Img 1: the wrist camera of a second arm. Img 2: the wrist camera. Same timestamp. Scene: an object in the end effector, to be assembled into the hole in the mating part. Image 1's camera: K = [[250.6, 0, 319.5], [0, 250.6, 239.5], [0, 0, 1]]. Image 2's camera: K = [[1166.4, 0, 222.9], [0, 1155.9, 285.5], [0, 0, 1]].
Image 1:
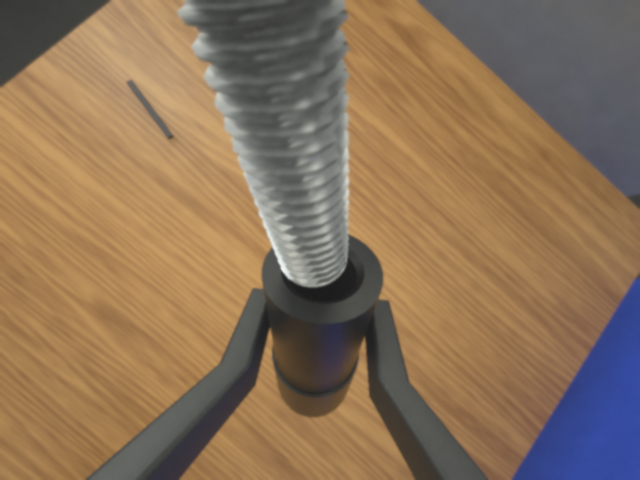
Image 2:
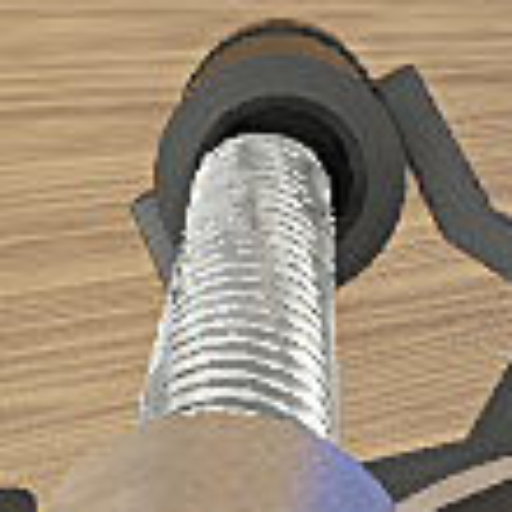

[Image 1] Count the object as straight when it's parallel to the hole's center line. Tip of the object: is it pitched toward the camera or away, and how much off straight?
Away, 11°
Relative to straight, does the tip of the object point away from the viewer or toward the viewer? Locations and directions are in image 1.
away
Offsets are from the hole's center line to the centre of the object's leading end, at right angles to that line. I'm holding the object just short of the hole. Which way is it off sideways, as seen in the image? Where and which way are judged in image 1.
Left.
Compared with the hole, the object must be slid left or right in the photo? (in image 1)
Right
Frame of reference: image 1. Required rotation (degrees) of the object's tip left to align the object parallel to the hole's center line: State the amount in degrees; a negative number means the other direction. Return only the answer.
7
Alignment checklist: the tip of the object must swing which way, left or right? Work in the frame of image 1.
left
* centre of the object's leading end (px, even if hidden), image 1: [314, 258]
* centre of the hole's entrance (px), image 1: [322, 267]
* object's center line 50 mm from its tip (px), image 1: [275, 61]
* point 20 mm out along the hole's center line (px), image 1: [327, 215]
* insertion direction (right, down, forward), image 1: [-0.05, 0.73, 0.68]
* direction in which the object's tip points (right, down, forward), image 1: [0.09, 0.59, 0.80]
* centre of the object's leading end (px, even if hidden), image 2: [262, 194]
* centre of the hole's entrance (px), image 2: [279, 181]
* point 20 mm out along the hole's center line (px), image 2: [279, 208]
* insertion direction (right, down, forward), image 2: [0.05, -0.26, 0.96]
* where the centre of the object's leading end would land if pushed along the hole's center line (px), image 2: [263, 189]
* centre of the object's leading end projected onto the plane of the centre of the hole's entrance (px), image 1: [314, 267]
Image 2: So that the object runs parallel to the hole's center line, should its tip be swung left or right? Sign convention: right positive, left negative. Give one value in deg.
-1
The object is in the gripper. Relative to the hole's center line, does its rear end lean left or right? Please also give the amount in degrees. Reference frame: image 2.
left, 1°
